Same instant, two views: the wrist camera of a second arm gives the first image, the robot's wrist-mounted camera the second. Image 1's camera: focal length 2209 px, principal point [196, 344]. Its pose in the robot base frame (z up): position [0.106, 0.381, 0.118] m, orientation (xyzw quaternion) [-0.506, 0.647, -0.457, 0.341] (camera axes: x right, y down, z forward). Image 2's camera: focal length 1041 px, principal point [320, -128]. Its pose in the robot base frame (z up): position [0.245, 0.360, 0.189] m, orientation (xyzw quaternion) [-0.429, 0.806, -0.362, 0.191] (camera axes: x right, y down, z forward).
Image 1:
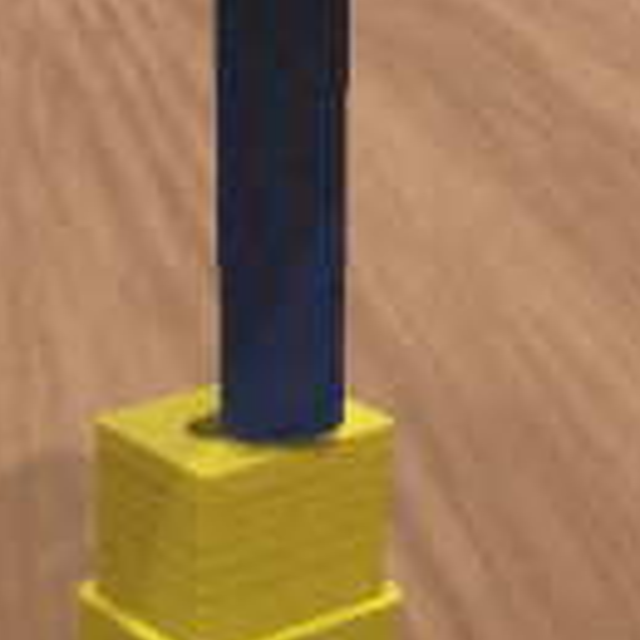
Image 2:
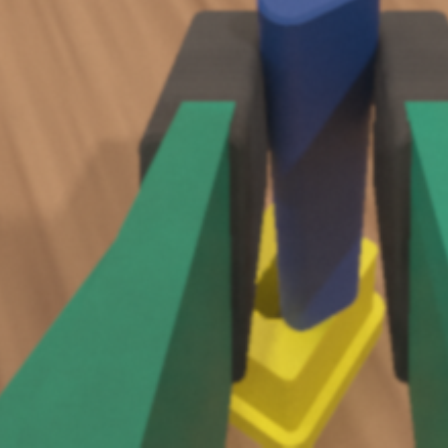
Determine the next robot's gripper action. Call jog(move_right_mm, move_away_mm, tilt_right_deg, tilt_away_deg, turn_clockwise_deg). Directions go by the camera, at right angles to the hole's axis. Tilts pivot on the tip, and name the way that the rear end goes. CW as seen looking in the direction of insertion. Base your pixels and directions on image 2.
jog(-5.3, 4.5, 0, 6, -27)
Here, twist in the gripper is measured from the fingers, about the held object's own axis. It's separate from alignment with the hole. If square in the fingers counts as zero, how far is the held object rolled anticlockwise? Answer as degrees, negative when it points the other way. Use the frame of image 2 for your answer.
30
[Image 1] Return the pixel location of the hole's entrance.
[244, 419]
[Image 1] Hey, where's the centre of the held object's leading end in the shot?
[281, 427]
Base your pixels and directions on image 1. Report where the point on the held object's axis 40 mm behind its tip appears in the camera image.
[281, 61]
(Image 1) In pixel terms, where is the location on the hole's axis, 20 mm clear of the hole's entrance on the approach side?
[250, 241]
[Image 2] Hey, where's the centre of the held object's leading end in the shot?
[320, 300]
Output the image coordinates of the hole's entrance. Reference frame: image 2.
[286, 279]
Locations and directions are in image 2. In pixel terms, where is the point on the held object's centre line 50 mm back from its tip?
[320, 153]
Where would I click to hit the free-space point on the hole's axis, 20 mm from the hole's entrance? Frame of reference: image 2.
[284, 214]
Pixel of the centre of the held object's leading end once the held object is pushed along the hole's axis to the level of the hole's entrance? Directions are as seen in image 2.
[320, 305]
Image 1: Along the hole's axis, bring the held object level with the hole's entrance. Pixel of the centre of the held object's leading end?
[281, 441]
